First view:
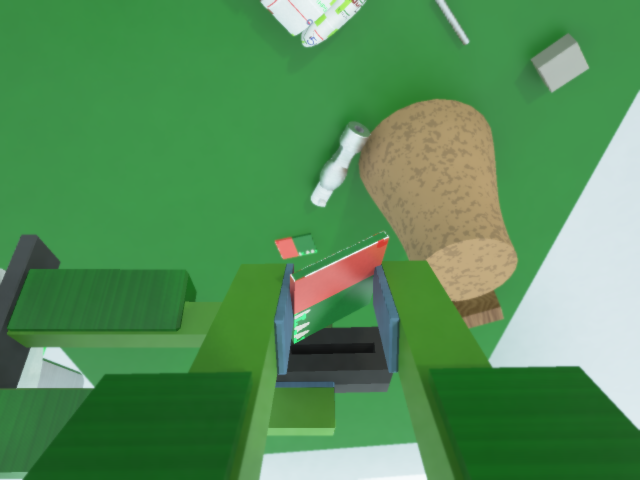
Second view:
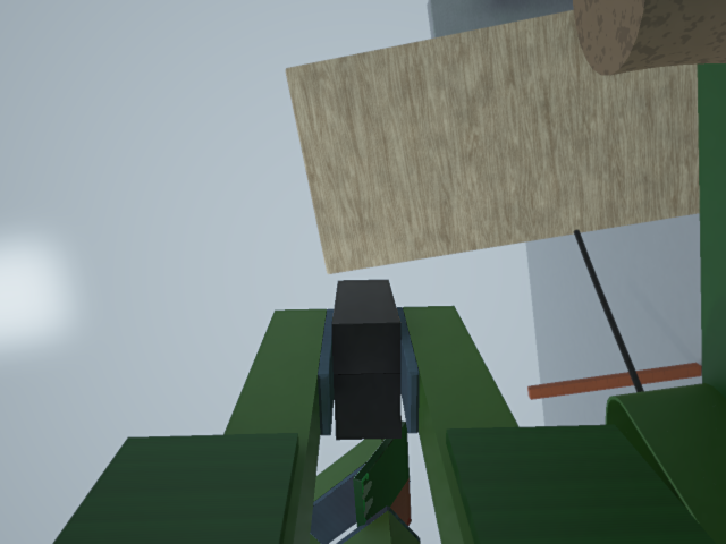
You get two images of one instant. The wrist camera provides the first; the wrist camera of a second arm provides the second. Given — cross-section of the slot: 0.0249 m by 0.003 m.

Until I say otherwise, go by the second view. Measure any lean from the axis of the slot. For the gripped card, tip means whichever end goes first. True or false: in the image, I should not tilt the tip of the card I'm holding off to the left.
True
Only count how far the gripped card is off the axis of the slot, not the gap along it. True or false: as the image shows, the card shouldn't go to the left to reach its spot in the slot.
False
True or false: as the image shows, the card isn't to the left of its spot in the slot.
True
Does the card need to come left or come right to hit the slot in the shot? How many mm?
Left, 3.4 mm
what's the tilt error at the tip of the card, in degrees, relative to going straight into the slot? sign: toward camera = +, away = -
+5°
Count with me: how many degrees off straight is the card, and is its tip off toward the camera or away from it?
5 degrees, toward the camera.
